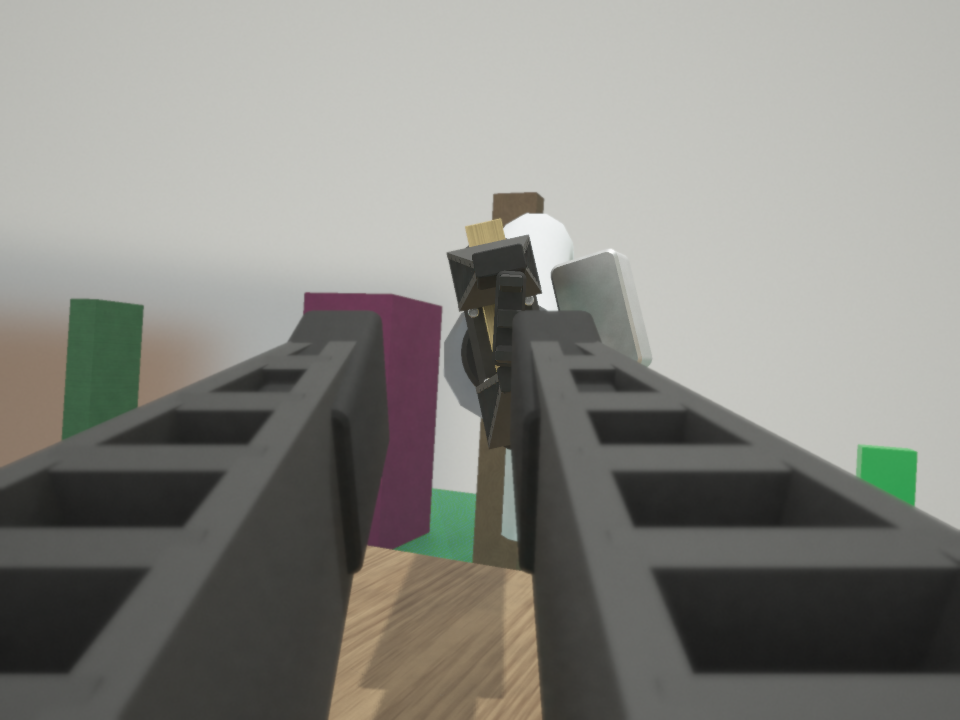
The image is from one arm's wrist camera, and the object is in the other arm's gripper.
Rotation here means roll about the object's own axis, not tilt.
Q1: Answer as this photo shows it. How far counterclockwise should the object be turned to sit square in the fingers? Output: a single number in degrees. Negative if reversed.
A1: +16
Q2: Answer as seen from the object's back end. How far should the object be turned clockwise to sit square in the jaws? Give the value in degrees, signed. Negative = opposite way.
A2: +16
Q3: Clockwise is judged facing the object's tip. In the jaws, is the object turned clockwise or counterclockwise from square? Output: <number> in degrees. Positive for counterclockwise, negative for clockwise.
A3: -16
